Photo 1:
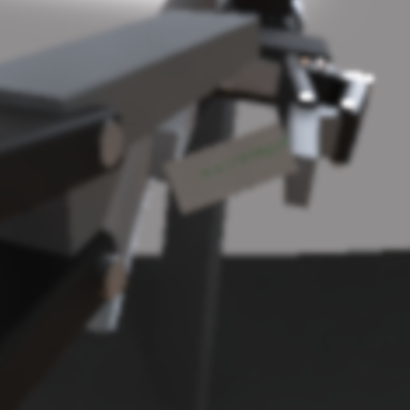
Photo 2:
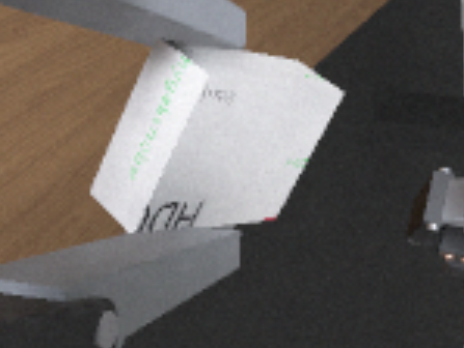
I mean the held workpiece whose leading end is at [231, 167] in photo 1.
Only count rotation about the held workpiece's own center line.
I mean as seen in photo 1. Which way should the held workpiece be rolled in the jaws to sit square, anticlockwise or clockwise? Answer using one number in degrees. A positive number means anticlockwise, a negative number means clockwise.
-31

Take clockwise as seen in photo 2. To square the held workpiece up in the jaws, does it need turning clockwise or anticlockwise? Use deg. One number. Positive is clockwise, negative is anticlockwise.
-31

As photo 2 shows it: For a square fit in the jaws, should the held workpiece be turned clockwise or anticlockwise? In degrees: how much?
Anticlockwise, 31 degrees
